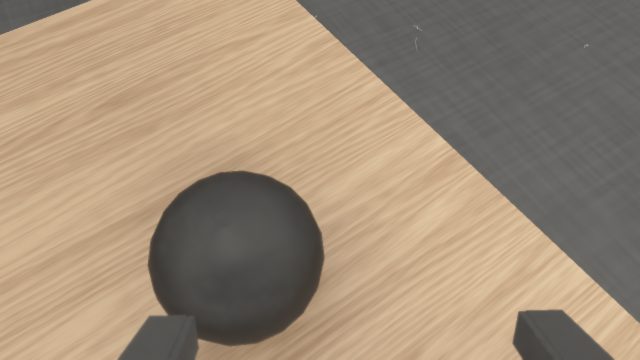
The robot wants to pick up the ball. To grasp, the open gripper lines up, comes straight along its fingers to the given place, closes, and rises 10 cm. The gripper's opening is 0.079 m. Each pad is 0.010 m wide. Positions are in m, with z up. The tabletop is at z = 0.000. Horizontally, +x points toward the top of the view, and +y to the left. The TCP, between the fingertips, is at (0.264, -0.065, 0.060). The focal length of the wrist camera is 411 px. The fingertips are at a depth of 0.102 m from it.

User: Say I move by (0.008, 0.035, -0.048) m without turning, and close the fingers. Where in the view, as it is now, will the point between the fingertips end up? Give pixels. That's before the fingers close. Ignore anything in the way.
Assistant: (246, 331)

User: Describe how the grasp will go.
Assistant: A finger catches its edge, and pushes it aside.

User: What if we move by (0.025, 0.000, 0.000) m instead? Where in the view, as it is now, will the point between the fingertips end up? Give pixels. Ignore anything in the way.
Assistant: (352, 235)
